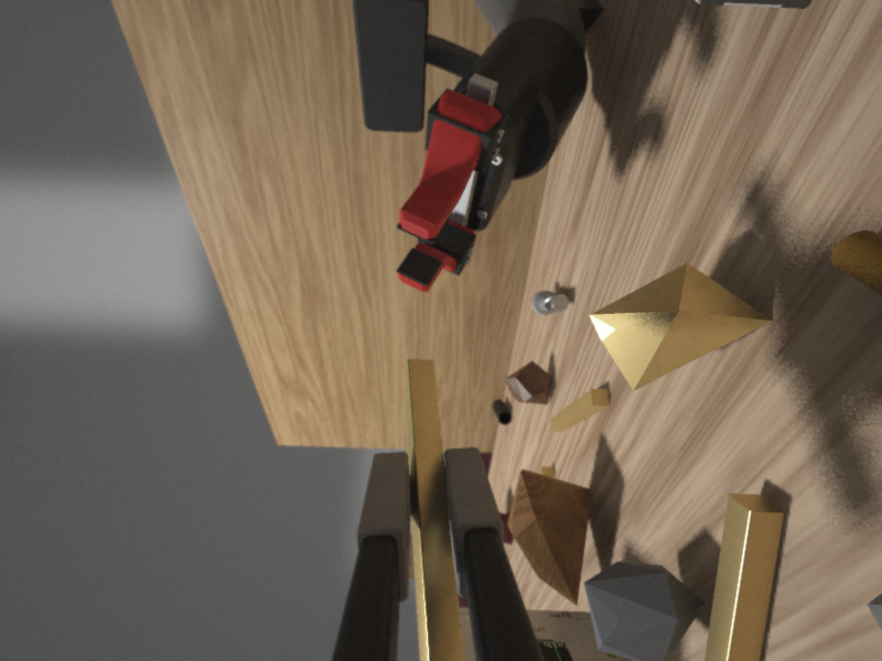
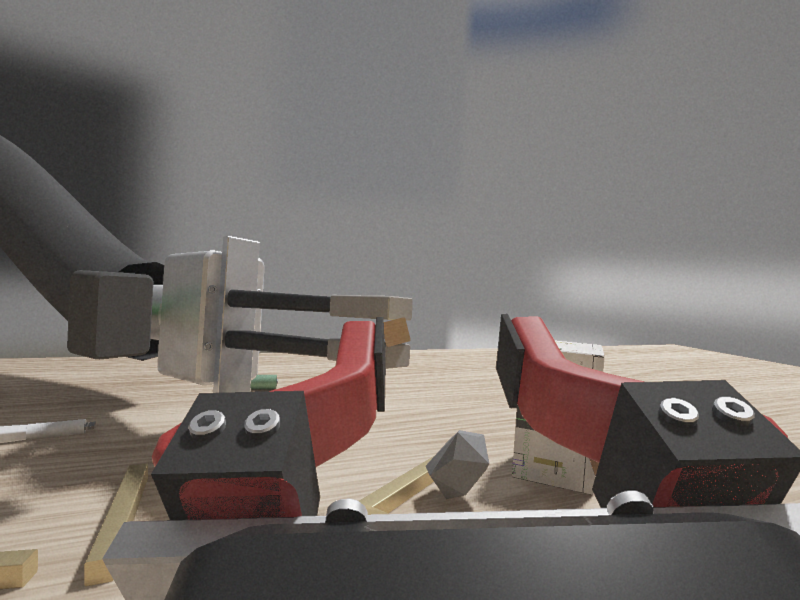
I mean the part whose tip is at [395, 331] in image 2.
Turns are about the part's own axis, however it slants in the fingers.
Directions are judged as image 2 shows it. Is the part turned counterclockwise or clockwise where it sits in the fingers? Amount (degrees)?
counterclockwise, 17 deg
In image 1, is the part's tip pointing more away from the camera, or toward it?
away
